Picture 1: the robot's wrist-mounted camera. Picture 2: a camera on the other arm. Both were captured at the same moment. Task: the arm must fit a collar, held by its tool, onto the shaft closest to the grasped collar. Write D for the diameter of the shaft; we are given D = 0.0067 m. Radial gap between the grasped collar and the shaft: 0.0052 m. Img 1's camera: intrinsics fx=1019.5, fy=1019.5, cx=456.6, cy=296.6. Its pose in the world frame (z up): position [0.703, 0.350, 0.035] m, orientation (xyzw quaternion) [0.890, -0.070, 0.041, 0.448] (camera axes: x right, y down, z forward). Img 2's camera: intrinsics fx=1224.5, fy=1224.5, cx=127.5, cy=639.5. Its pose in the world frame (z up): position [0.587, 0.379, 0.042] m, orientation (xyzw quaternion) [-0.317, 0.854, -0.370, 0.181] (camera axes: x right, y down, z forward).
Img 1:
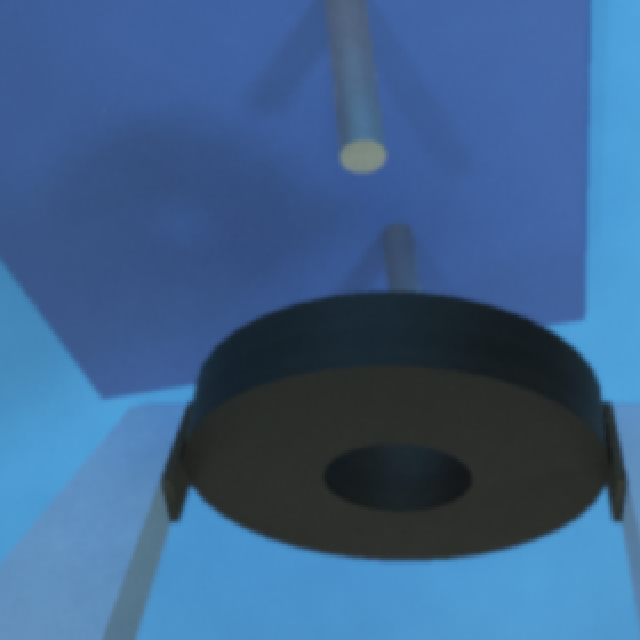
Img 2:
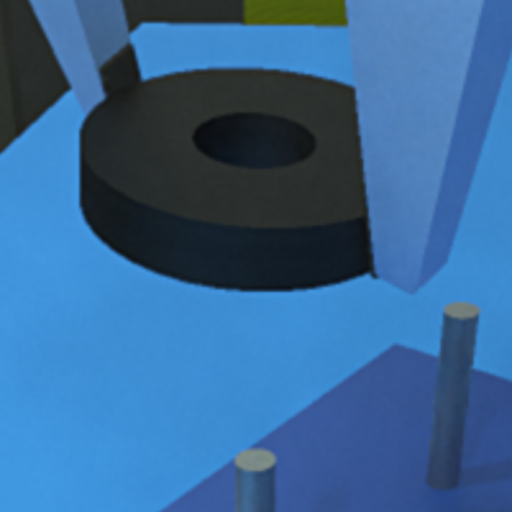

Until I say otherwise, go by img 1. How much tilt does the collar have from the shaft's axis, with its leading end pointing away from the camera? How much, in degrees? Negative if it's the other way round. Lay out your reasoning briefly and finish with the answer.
If it were straight, the collar would be seen about 59° from end-on
It's seen about 60° from end-on
Its tail end leans 60 - 59 = 1° farther from the camera, so its leading end points closer to the camera
Final answer: -1

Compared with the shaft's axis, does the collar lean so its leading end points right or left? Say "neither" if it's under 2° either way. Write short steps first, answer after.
Leading end at (400, 410)
10 mm back along its center line: (397, 485)
If it were straight, that would be at (409, 485)
The difference has a component of 11.9 px left
At about 8.72 px/mm, that's 11.9 / 8.72 = 1.4 mm
Its tail end leans asin(1.4 / 10) = 8° that way, so its leading end points right
Final answer: Right

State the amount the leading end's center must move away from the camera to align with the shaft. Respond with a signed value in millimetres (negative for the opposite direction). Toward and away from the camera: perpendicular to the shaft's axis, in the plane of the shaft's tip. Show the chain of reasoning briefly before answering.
Img 1: leading end at (400, 410), shaft at (363, 156)
Img 2: leading end at (248, 202), shaft at (255, 459)
Let g be the gap along the axis, d the offset away from img 1's camera, and s the offset to the right in img 1
s ≈ 1.0 mm
In img 1 it looks 30.6 mm out along the axis: 0.71 g + 0.71 d = 30.6
In img 2 it looks -0.7 mm across the axis (right is positive): 0.68 d - 0.73 s = -0.7
Solving: g = 43.1 mm, d = 0.0 mm
Final answer: 0.0
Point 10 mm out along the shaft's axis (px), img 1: (369, 207)
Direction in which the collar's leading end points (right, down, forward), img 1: [0.00, -0.80, 0.60]
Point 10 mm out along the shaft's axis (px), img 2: (254, 407)
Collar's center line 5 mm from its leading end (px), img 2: (251, 169)
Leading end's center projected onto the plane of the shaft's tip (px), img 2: (250, 457)
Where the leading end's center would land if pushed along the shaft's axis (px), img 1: (370, 156)
